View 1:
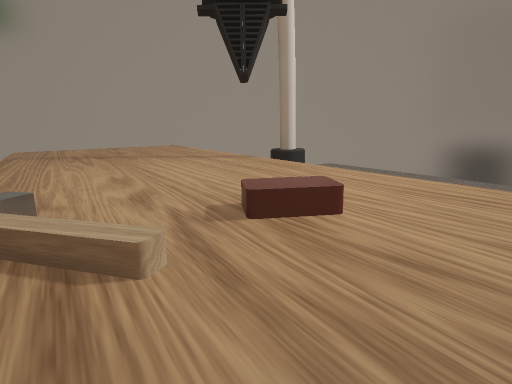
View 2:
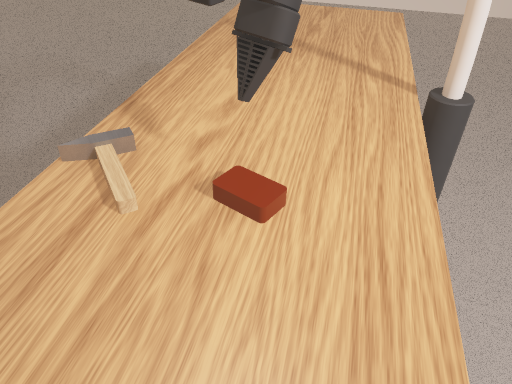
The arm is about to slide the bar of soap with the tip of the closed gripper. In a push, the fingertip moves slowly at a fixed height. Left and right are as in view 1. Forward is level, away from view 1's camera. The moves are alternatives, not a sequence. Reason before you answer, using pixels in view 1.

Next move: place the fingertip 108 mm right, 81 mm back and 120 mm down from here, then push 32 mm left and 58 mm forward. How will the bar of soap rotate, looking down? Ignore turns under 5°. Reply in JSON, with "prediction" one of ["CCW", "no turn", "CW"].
Center of mass: (289, 195)
Path: (371, 212) to (320, 198)
Looking along the push, its line passes 30 mm right of the center of mass.
Pushing on the right turns it counterclockwise.
Answer: {"prediction": "CCW"}

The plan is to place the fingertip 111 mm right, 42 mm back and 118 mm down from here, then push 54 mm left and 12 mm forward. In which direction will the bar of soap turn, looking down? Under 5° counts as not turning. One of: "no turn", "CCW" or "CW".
Center of mass: (289, 195)
Path: (361, 199) to (303, 197)
Looking along the push, its line passes 1 mm right of the center of mass.
That leaves almost no lever to turn it.
Answer: no turn

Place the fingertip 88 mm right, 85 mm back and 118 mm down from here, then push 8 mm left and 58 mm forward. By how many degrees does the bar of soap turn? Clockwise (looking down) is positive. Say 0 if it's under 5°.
Center of mass: (289, 195)
Path: (350, 212) to (325, 197)
Looking along the push, its line passes 36 mm right of the center of mass.
Pushing on the right turns it counterclockwise.
Answer: -36

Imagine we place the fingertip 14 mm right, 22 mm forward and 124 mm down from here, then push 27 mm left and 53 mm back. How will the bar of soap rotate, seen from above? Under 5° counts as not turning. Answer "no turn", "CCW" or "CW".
Center of mass: (289, 195)
Path: (259, 193) to (232, 205)
Looking along the push, its line passes 50 mm right of the center of mass.
Pushing on the right turns it counterclockwise.
Answer: CCW

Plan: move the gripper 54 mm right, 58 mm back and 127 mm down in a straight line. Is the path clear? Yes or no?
Path of the gripper's tip: (243, 78) to (304, 214)
Height above the table: 129 mm to 2 mm
After 117 mm, a finger hits the bar of soap at (286, 184).
Answer: No
